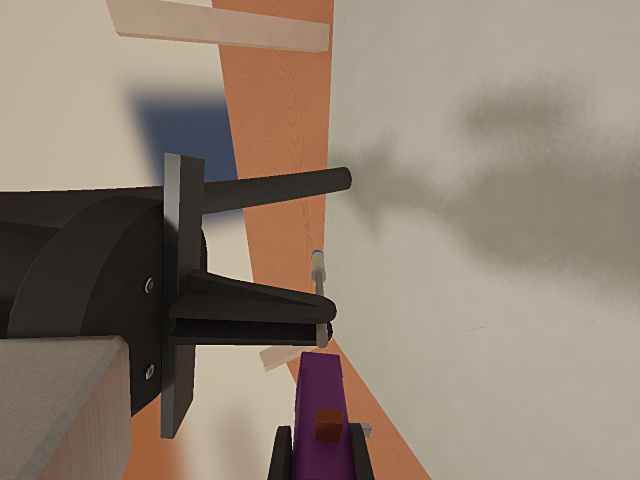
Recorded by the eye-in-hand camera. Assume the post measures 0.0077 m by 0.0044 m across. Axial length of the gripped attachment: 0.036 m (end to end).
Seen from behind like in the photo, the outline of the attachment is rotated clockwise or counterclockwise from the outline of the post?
clockwise

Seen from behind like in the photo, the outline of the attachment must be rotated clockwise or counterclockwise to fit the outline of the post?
counterclockwise

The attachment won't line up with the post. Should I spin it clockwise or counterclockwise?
Spin it 9.1° counterclockwise.

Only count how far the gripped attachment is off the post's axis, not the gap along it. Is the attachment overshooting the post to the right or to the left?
left

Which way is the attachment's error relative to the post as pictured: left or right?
Left

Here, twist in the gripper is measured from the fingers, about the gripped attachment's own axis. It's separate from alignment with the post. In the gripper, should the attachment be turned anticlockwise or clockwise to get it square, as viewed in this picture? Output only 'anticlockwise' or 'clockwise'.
anticlockwise

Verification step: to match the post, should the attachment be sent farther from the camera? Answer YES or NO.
NO
